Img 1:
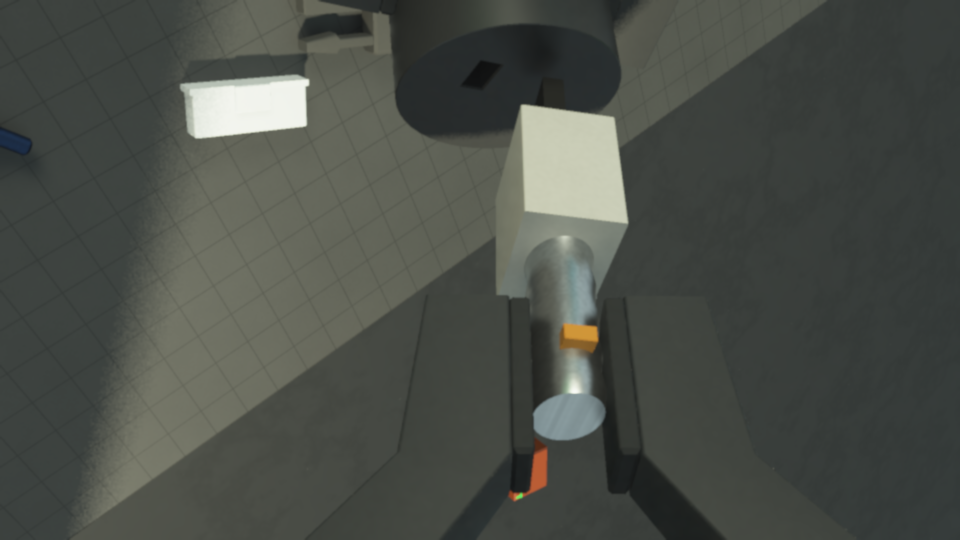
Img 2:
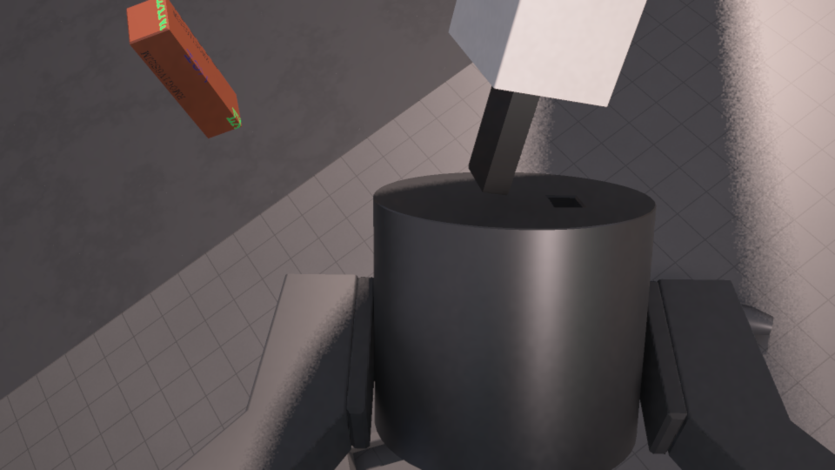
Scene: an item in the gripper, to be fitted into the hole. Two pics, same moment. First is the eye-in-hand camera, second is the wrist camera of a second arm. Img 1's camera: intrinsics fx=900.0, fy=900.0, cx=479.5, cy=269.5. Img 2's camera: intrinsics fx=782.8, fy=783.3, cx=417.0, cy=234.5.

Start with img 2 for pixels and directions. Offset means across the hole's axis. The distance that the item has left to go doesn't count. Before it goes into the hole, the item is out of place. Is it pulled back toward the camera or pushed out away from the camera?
Pulled back

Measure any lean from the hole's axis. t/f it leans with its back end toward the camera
true

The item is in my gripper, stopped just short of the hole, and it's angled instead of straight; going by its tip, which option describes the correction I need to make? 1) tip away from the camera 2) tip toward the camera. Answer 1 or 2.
2

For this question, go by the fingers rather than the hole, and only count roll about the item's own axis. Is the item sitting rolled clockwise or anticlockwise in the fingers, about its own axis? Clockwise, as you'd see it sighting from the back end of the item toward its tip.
Clockwise

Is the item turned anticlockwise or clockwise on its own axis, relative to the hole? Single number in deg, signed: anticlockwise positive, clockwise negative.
15

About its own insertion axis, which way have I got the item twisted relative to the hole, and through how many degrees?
Counterclockwise, through 15 degrees.

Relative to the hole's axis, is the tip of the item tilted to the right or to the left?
Left
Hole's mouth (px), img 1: (481, 75)
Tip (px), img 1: (547, 94)
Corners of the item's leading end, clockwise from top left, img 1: (542, 75), (563, 78), (553, 111), (533, 109)
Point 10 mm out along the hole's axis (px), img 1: (488, 136)
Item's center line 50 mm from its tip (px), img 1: (566, 386)
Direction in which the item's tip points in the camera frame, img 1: [0.01, -0.78, 0.63]
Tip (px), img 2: (487, 181)
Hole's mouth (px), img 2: (565, 201)
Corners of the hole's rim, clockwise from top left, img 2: (547, 195), (574, 195), (584, 207), (555, 206)
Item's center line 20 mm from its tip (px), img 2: (539, 11)
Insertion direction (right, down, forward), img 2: [-0.01, 0.97, 0.25]
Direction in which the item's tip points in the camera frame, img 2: [-0.23, 0.85, 0.47]
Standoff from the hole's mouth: 2.6 mm
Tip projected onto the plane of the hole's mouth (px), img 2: (486, 203)
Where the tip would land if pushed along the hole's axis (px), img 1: (545, 78)

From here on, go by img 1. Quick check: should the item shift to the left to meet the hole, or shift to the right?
It should shift to the left.

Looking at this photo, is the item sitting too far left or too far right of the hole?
It's sitting too far right.
